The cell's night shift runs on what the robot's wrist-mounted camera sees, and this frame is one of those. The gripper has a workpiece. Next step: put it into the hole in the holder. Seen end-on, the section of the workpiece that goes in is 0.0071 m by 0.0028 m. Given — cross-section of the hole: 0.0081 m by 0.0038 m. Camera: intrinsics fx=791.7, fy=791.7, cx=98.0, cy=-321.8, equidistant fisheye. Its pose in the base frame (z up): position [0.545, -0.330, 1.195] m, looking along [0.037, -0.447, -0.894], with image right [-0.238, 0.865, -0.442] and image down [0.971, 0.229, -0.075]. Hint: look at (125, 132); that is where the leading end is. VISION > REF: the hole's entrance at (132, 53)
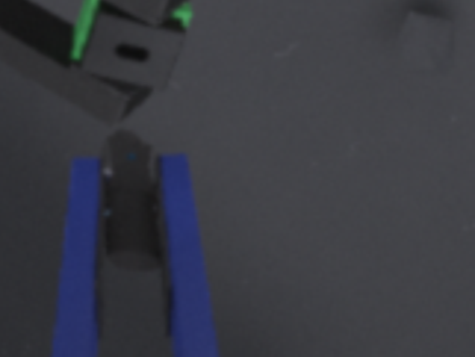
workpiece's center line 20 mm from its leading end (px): (129, 185)
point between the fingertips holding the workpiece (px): (130, 178)
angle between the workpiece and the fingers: 2.2°
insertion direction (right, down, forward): [0.02, -0.05, 1.00]
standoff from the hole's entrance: 2.1 cm
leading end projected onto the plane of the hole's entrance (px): (124, 81)
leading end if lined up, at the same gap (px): (134, 102)
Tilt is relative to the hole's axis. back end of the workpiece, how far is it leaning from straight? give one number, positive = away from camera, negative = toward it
-3.8°
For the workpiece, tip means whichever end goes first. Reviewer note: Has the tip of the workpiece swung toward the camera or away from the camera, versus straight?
The tip has swung 3.8° away from the camera.
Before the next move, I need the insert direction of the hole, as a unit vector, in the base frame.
[-0.02, -0.44, -0.90]
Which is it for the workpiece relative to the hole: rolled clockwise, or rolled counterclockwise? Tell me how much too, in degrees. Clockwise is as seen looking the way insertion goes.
counterclockwise, 0.1°
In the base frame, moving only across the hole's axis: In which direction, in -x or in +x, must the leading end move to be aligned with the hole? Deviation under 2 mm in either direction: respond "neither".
-x
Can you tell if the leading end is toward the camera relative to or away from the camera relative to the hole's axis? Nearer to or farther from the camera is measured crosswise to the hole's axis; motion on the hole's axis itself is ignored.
away
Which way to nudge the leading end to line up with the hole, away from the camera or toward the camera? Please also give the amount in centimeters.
toward, 0.8 cm
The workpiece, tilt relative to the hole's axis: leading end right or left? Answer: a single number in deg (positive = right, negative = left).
-1.4
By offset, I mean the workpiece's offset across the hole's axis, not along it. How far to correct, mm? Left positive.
-2 mm
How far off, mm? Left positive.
2 mm
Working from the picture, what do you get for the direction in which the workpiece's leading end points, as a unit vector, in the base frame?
[0.05, -0.45, -0.89]
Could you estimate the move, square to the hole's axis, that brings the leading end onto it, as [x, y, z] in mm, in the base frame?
[-8.1, -0.1, 0.2]
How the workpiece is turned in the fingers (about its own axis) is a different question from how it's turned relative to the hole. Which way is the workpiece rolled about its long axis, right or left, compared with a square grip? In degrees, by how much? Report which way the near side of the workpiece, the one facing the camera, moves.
right, 18.1°
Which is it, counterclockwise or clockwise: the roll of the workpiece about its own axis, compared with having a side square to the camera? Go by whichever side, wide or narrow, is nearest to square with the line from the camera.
clockwise
